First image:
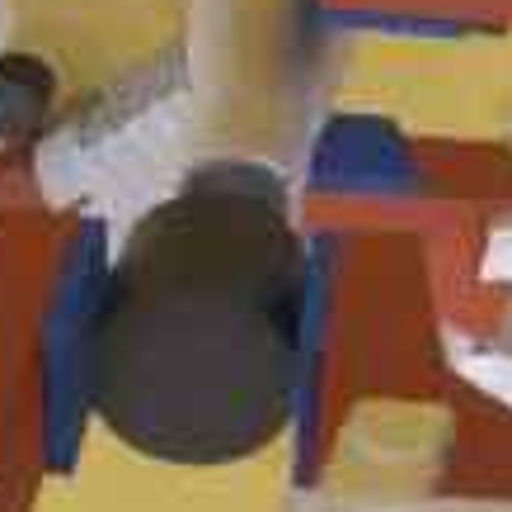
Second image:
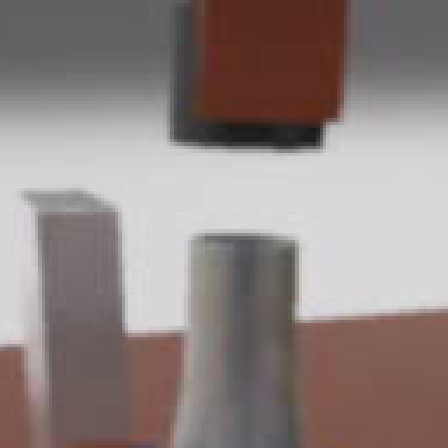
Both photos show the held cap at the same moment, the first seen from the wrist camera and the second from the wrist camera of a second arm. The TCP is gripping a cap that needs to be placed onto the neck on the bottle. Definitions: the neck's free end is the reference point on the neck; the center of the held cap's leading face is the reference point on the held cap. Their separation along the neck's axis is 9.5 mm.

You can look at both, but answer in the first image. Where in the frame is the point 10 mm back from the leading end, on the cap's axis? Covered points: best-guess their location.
x=198, y=352
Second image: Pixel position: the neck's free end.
x=243, y=239
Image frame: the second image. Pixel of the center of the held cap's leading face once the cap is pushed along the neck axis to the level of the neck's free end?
x=245, y=238
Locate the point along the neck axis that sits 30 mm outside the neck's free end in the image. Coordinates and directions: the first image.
x=181, y=452
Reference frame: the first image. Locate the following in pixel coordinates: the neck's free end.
x=234, y=210
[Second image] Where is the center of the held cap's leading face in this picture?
x=247, y=146
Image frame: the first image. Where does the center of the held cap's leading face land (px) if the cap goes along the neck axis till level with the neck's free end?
x=230, y=208
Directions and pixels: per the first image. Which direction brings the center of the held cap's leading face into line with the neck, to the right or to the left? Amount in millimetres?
0.4 mm right
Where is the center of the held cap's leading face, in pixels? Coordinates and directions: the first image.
x=216, y=273
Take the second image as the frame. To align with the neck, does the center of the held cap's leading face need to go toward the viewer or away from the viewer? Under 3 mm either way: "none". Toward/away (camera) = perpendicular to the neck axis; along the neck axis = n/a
none
